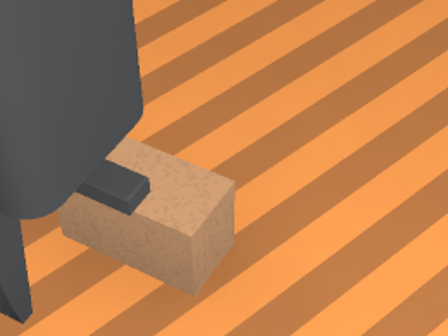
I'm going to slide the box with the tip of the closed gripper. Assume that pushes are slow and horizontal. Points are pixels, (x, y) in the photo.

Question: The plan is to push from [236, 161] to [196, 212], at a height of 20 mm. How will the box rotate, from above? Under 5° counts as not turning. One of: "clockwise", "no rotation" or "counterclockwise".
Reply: clockwise

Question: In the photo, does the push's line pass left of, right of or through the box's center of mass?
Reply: Right of it

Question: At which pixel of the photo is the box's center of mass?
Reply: [144, 209]
